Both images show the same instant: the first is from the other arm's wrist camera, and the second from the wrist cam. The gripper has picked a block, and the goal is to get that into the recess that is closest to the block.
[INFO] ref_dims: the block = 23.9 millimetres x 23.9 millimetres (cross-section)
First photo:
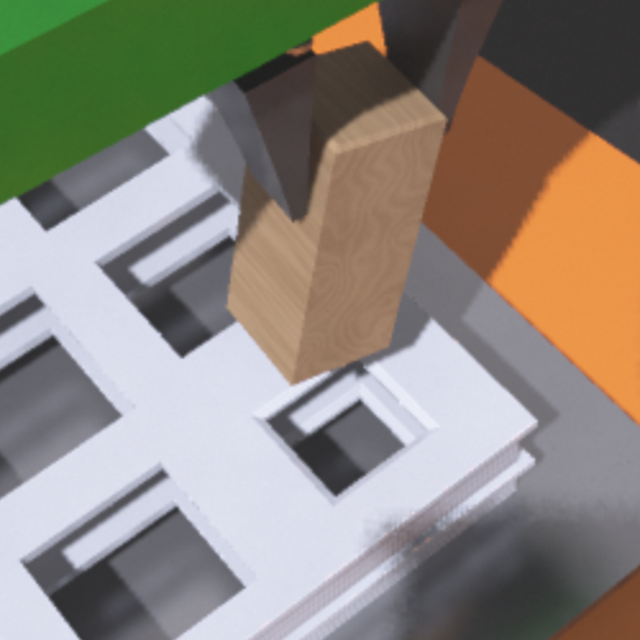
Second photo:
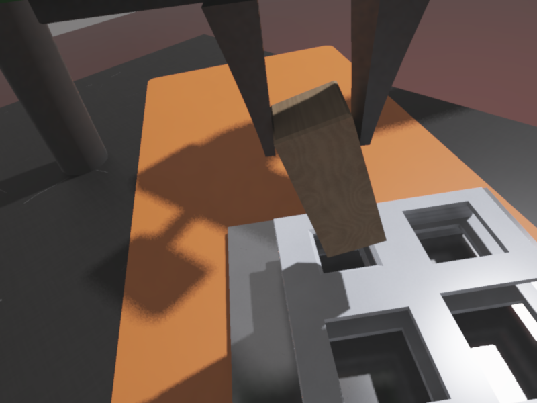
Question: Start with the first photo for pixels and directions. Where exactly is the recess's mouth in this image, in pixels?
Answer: (344, 420)
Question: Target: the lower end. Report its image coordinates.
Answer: (307, 330)
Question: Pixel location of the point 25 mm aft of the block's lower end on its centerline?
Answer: (324, 240)
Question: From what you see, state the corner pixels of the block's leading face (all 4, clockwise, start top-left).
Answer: (232, 312), (321, 279), (381, 348), (292, 385)
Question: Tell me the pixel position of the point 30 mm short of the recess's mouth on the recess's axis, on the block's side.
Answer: (333, 343)
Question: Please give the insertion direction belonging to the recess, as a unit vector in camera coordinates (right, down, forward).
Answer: [0.04, 0.50, 0.87]
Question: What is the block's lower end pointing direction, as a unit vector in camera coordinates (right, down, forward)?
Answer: [-0.18, 0.63, 0.75]
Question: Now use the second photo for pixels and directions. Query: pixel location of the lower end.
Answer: (350, 228)
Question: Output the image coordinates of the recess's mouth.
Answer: (343, 246)
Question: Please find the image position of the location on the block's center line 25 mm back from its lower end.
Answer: (335, 187)
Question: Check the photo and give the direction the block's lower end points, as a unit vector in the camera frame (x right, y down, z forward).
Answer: [0.38, 0.67, 0.64]
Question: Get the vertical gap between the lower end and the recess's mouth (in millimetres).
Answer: 23.2
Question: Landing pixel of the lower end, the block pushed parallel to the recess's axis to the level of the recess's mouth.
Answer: (348, 262)
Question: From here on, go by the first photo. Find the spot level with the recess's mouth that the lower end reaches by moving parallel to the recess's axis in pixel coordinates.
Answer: (317, 390)
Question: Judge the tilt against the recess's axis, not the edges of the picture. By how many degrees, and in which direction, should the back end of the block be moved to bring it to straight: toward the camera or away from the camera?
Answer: 8°, toward the camera
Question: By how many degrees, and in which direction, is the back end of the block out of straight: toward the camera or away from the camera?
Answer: 8°, away from the camera
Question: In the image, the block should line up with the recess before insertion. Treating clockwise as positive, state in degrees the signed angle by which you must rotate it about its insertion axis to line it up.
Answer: -4°
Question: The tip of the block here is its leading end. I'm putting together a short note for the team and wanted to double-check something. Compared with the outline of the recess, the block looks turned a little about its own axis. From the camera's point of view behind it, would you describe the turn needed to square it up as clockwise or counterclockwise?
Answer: Counterclockwise
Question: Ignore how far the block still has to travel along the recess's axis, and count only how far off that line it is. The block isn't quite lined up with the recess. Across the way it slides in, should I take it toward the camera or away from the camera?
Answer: toward
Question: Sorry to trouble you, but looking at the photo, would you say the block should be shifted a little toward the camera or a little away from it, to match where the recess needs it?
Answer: toward
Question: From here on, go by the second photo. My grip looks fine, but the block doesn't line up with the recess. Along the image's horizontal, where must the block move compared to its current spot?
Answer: To the left of it.
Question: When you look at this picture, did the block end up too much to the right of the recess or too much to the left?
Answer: right
